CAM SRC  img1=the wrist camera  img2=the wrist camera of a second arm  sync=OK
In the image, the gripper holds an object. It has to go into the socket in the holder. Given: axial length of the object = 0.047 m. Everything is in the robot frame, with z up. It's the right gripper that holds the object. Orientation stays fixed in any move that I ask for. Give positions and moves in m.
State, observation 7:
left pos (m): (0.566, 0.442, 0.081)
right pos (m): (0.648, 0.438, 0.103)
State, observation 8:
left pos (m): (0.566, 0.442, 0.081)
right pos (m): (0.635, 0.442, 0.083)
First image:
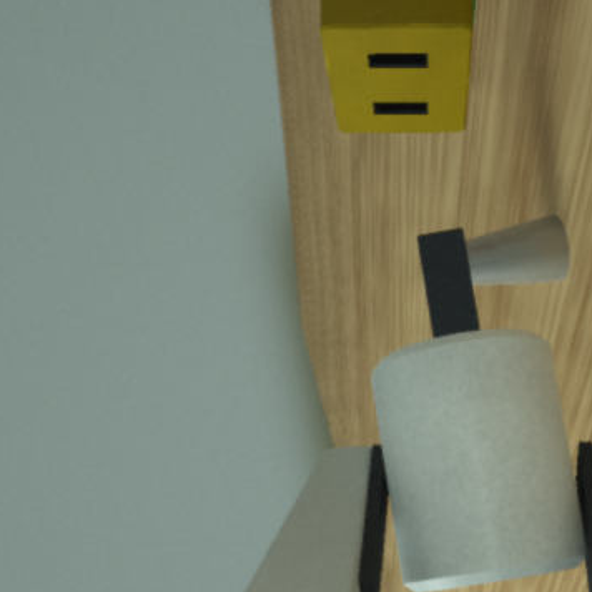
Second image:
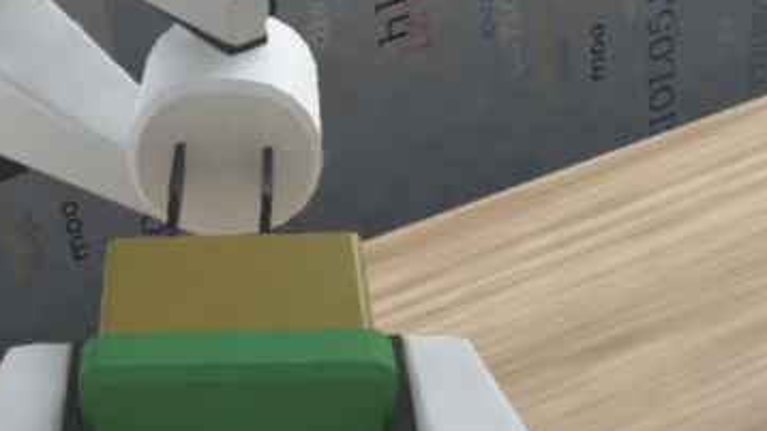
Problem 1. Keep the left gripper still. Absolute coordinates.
(0.566, 0.442, 0.081)
